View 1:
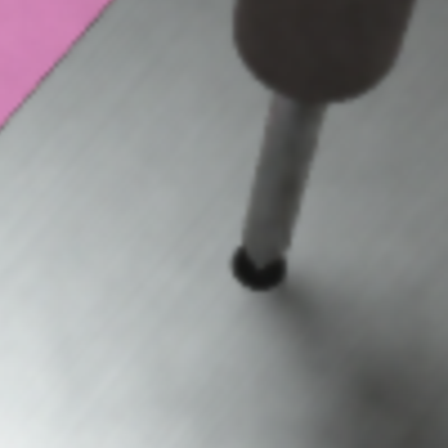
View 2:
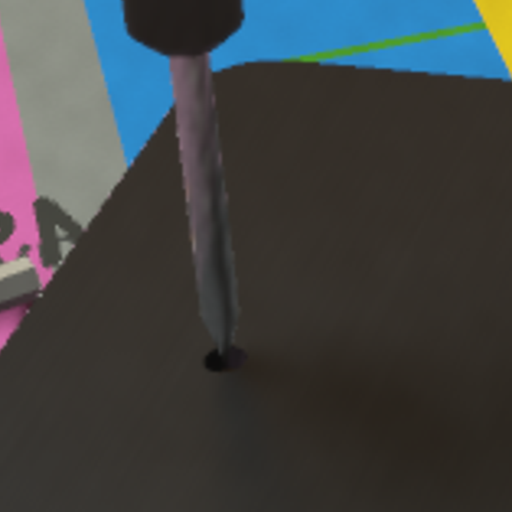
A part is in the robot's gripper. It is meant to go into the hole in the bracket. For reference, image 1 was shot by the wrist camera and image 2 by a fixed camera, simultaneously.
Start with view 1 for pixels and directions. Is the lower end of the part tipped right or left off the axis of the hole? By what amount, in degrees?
left, 2.4°
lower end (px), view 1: (259, 266)
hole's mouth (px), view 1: (259, 265)
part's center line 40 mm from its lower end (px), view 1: (317, 27)
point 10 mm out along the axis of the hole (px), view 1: (265, 213)
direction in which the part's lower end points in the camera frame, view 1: [0.00, 0.40, 0.92]
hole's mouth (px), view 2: (225, 359)
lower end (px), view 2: (225, 358)
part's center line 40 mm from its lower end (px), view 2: (184, 18)
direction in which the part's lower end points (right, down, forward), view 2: [-0.02, 0.83, 0.55]
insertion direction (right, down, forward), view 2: [0.02, 0.82, 0.57]
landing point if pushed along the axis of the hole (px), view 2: (225, 360)
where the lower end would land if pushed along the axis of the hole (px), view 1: (259, 267)
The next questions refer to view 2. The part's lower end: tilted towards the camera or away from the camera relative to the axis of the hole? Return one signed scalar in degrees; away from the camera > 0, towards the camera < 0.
-0.5
